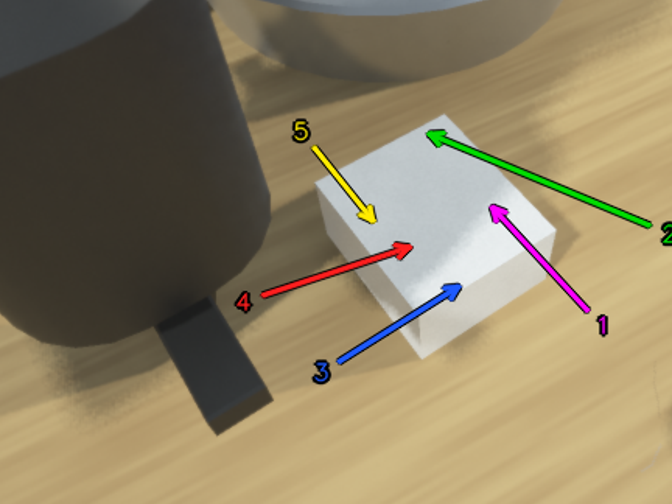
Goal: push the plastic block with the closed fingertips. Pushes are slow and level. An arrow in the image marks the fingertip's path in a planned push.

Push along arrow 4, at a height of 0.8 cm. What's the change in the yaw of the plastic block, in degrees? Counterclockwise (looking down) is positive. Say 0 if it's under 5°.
0
